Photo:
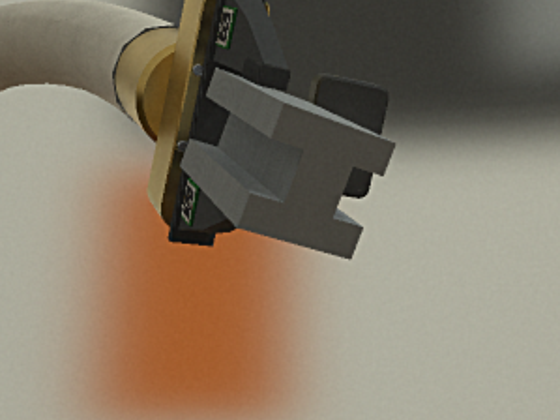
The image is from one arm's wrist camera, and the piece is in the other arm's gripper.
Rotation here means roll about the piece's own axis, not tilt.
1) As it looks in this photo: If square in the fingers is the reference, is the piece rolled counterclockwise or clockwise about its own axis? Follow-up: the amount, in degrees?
Clockwise, 9°

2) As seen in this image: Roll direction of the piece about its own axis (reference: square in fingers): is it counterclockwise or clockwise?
Clockwise

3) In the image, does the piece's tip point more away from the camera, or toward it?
Toward

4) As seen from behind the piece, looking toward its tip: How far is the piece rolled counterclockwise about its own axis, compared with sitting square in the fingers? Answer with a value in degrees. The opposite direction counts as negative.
9

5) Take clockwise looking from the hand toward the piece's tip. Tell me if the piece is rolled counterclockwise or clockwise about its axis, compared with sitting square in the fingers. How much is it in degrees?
Counterclockwise, 9°
